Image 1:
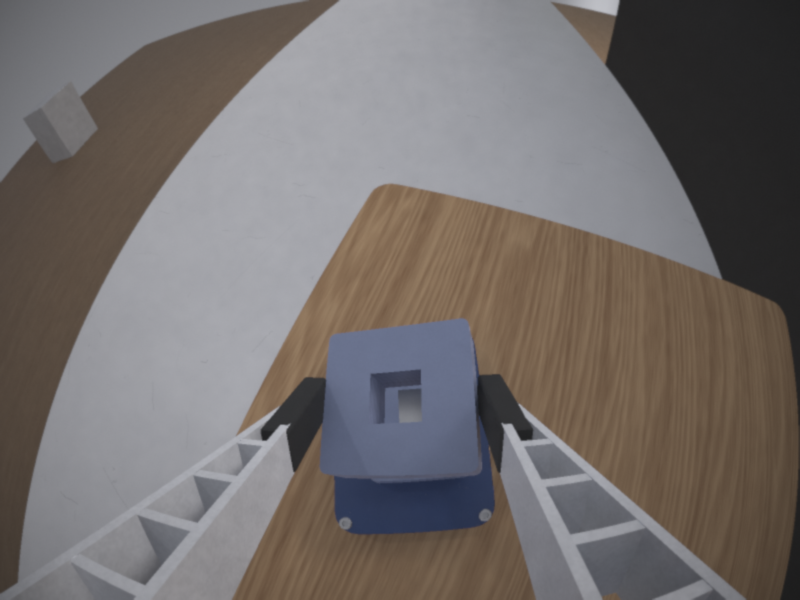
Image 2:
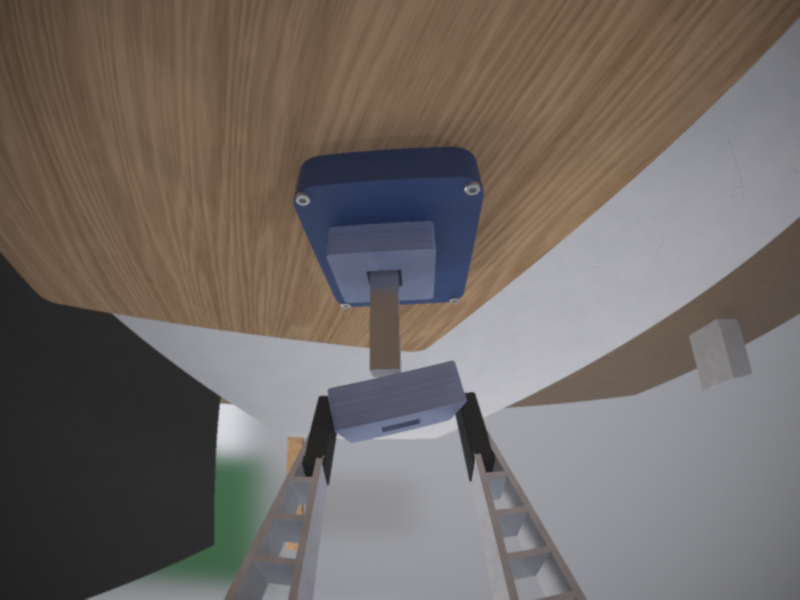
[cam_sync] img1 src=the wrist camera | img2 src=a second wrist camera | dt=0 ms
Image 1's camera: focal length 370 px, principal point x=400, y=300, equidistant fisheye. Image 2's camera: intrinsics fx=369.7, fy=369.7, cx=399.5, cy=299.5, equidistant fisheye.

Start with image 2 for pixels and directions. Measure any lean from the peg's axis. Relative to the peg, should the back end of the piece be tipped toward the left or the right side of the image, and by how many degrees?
Toward the left side, 12 degrees

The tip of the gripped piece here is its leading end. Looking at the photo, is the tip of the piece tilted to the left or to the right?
To the left.

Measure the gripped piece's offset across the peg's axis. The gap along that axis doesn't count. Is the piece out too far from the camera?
No

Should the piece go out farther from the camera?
Yes

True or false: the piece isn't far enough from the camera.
True

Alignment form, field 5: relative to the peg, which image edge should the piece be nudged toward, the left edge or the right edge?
Left edge
